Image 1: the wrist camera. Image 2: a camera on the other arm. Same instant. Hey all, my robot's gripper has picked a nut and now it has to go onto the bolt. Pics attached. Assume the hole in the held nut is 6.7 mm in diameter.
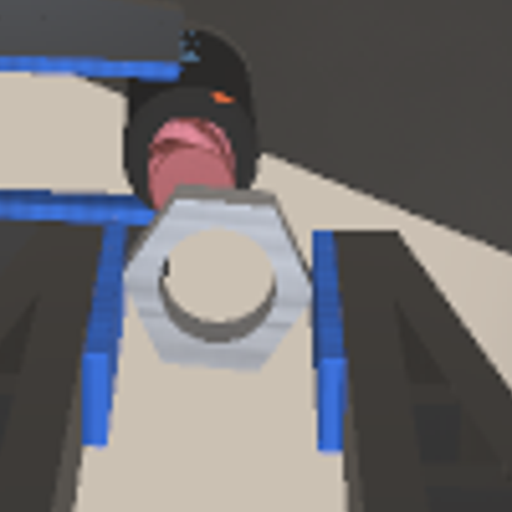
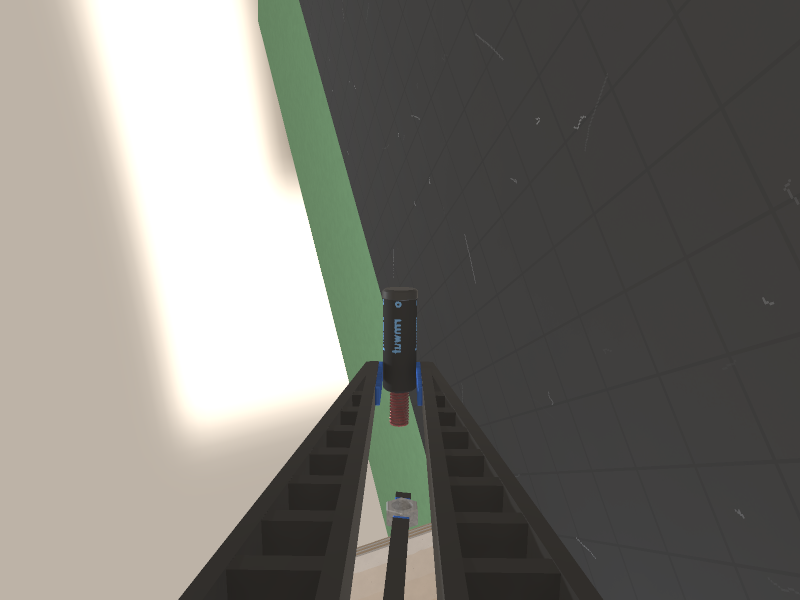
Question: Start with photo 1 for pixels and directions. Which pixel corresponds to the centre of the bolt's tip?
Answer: [191, 187]

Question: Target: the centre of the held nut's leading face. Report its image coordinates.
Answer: [218, 266]

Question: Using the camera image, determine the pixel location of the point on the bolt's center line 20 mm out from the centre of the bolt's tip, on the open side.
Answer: [193, 254]

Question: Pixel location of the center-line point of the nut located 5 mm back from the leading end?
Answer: [217, 285]

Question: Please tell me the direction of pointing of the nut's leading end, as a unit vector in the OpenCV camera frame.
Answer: [0.05, -0.15, 0.99]

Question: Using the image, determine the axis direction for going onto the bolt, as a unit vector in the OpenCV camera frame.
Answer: [0.03, -0.16, 0.99]

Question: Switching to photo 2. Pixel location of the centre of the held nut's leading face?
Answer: [401, 505]

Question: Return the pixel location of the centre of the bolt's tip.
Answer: [399, 423]

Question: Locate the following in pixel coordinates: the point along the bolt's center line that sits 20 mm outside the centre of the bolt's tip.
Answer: [398, 485]

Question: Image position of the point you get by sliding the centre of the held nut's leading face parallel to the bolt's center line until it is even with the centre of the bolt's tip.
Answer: [402, 422]

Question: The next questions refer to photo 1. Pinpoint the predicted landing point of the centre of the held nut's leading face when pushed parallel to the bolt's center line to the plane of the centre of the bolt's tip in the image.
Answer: [212, 173]

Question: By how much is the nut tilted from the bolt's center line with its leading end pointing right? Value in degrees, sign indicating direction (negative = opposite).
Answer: 1

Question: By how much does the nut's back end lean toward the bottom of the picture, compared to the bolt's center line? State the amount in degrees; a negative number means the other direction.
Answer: -1

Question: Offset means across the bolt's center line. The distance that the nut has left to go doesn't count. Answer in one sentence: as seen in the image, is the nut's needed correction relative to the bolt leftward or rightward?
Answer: Its needed correction is leftward.

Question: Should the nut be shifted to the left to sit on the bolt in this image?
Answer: Yes

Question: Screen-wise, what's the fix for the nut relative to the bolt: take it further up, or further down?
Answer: Take it further down on the screen.

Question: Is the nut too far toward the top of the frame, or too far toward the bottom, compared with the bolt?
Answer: Too far toward the top
